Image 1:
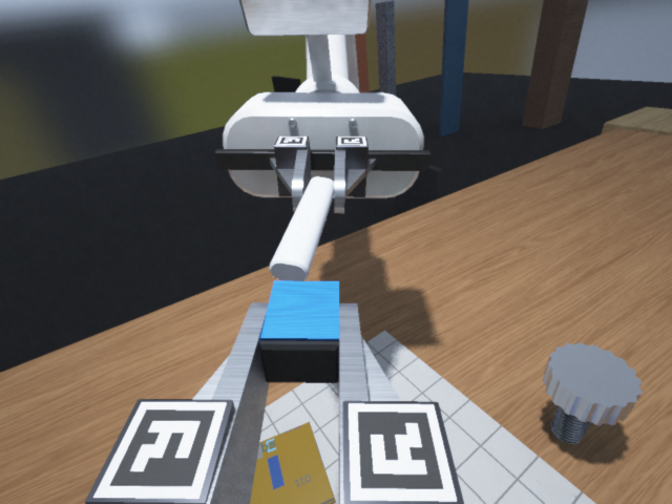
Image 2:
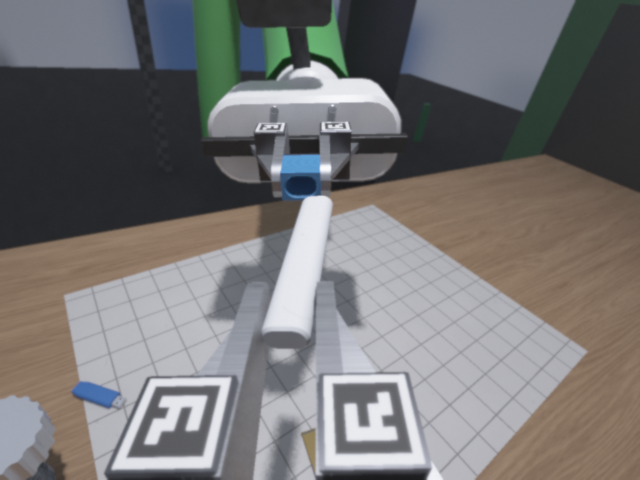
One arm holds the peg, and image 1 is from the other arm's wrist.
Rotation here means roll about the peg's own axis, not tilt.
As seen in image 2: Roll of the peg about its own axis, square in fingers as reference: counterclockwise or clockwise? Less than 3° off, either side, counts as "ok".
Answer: Counterclockwise
